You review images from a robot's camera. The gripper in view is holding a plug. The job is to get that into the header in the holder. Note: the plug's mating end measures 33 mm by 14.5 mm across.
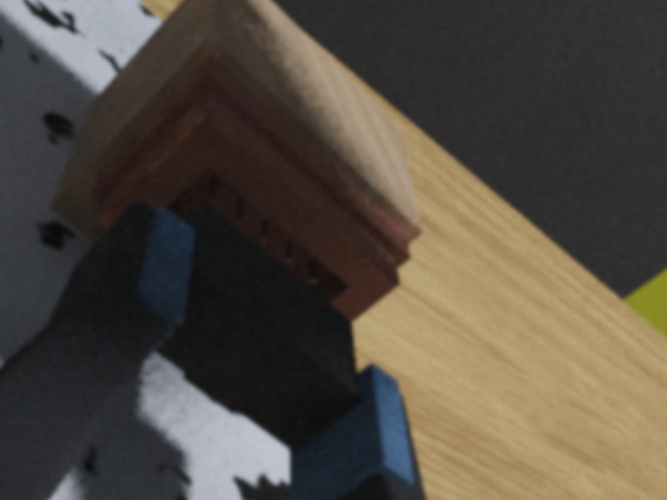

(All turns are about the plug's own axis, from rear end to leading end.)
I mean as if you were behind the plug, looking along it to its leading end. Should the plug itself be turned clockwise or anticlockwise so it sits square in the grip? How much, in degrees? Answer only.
Anticlockwise, 3°

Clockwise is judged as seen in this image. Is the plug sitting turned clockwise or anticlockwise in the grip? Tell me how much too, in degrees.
Clockwise, 3°
